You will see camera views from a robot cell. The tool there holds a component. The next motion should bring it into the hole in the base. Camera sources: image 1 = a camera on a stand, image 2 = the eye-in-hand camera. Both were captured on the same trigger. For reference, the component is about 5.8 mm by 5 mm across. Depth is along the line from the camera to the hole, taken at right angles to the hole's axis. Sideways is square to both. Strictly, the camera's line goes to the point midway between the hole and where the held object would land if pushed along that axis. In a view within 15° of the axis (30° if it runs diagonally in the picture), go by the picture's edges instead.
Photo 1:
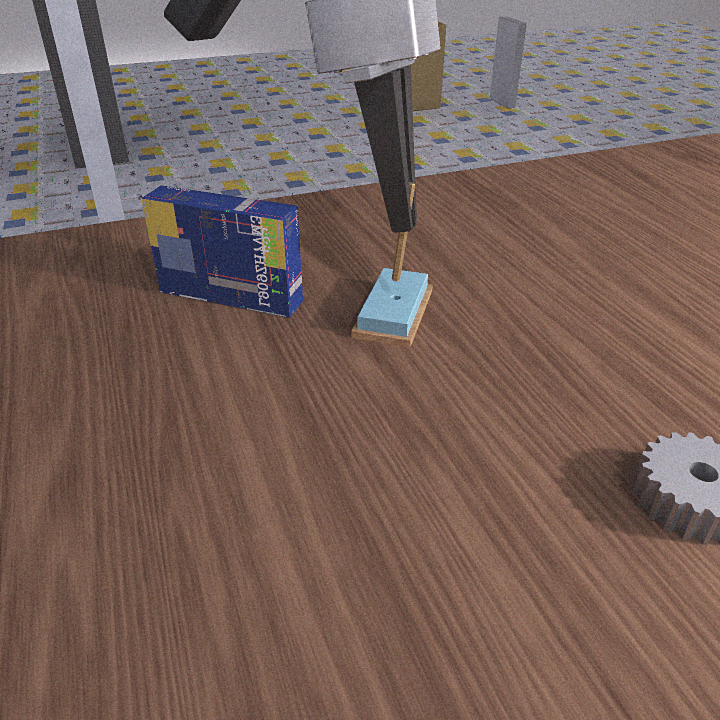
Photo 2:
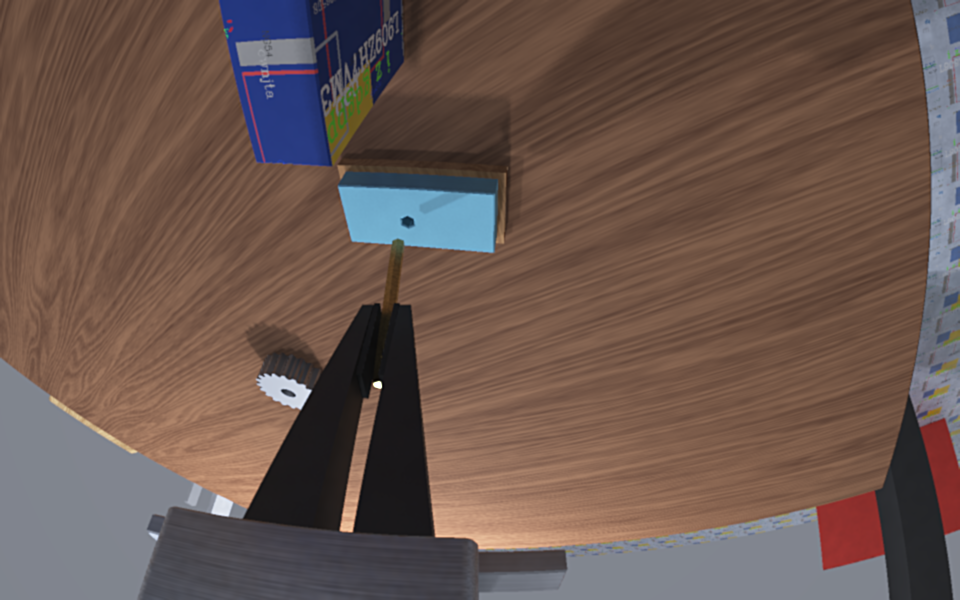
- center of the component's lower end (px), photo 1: [395, 280]
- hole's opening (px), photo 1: [395, 297]
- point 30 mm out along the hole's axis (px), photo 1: [397, 258]
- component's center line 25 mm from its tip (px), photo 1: [401, 245]
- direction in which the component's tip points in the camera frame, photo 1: [-0.12, 0.86, 0.50]
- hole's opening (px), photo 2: [407, 222]
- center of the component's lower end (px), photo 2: [398, 242]
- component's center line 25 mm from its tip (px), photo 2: [392, 289]
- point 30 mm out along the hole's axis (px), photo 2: [390, 270]
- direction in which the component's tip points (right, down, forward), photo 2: [0.00, -0.81, 0.58]
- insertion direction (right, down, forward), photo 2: [0.14, -0.76, 0.64]
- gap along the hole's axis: 13.7 mm
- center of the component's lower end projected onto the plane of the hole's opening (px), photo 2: [406, 221]
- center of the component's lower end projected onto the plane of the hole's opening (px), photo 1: [394, 297]
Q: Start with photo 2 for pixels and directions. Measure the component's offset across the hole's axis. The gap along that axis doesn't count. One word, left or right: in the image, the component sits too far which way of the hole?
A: left
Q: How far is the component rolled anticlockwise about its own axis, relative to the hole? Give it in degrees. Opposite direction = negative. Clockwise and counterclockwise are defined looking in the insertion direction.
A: -1
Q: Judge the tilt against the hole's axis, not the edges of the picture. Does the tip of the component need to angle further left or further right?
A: Further right
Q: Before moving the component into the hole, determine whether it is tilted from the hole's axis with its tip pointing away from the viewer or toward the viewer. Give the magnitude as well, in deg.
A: toward, 1 deg
